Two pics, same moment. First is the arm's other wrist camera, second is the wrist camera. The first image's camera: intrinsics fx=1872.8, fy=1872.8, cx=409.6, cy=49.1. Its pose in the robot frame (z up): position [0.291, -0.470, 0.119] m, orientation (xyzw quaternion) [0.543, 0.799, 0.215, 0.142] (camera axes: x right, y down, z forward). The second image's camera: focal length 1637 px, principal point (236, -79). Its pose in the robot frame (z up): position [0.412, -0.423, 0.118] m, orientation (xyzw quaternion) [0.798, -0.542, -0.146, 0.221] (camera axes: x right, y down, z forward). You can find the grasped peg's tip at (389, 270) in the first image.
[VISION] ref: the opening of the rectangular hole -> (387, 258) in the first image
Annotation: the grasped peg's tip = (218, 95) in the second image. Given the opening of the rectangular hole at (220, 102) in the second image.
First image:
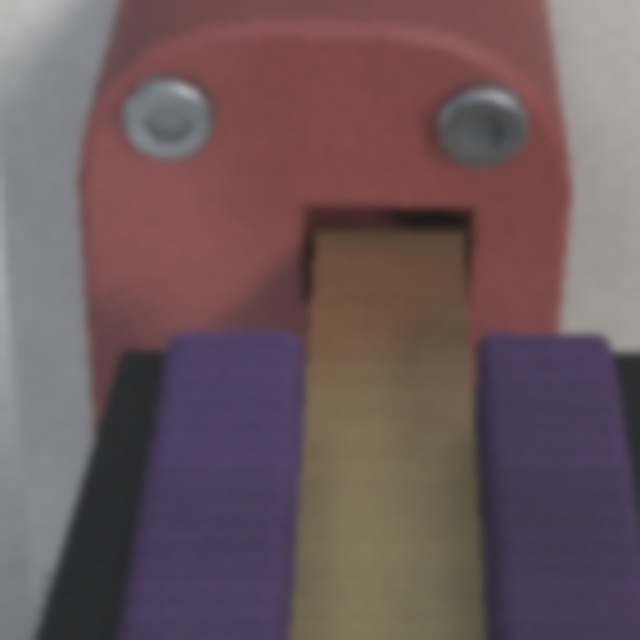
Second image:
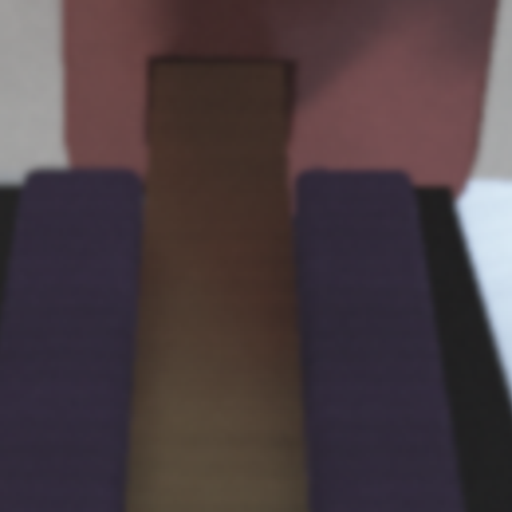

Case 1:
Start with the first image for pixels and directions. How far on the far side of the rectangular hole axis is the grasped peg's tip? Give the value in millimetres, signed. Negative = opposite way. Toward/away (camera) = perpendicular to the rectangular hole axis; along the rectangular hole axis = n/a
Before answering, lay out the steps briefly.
The first image: tip at (389, 270), rectangular hole at (387, 258)
The second image: tip at (218, 95), rectangular hole at (220, 102)
Let g be the gap along the axis, d the offset away from the first image's camera, and s the offset to the right in the first image
s ≈ 0.1 mm
In the first image it looks 0.7 mm out along the axis: 0.59 g + 0.81 d = 0.7
In the second image it looks -0.4 mm out along the axis: 0.6 g - 0.8 d = -0.4
Solving: g = 0.2 mm, d = 0.7 mm
=> 0.7

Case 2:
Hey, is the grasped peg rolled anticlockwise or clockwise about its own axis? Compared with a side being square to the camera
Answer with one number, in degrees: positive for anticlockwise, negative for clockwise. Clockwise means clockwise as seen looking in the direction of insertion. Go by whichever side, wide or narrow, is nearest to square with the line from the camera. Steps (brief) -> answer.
Across its tip, its midline runs from (316, 269) to (462, 270)
Square to the camera, that would run from (316, 269) to (462, 270)
So it's rolled about 0°
=> 0
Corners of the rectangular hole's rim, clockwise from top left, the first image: (304, 207), (472, 211), (466, 308), (303, 304)
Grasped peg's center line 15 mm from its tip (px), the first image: (388, 449)
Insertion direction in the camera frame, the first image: [-0.01, -0.50, 0.87]
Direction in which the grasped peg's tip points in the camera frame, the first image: [-0.01, -0.50, 0.86]
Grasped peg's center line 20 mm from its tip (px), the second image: (217, 313)
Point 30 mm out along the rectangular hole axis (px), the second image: (219, 466)
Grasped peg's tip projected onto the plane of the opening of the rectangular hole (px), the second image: (218, 94)
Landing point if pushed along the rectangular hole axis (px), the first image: (389, 268)
